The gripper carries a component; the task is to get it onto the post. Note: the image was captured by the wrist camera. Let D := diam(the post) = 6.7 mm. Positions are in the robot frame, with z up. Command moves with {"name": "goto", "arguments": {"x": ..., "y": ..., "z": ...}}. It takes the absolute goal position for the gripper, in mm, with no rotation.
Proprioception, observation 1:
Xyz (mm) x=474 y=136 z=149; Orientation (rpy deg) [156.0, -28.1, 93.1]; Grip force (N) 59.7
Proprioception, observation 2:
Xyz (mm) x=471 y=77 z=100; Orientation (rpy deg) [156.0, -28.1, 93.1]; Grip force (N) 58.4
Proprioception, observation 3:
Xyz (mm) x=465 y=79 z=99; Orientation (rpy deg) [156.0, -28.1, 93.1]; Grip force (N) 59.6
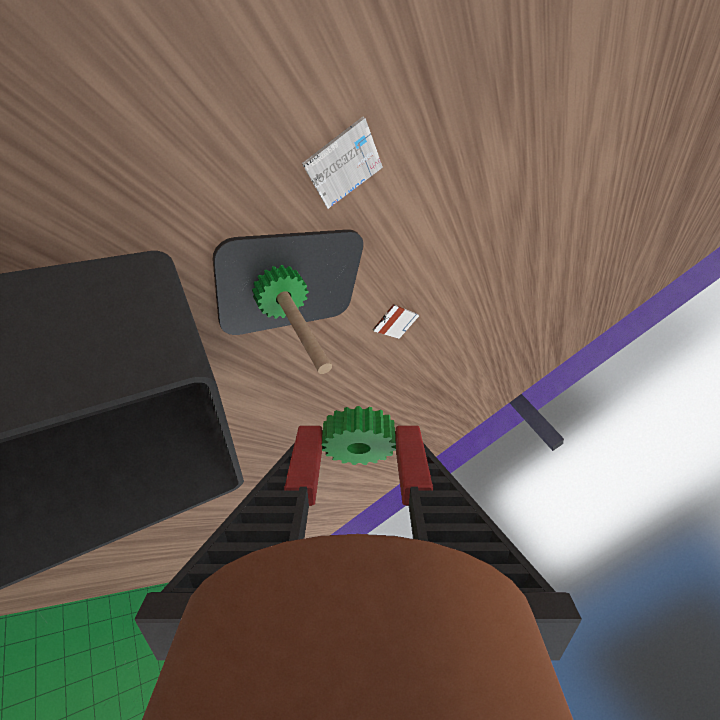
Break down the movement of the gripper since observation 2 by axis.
x=-6 y=2 z=-1

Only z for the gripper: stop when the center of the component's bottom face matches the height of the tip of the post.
{"name": "goto", "arguments": {"x": 465, "y": 79, "z": 66}}

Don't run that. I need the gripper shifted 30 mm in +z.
{"name": "goto", "arguments": {"x": 465, "y": 79, "z": 129}}
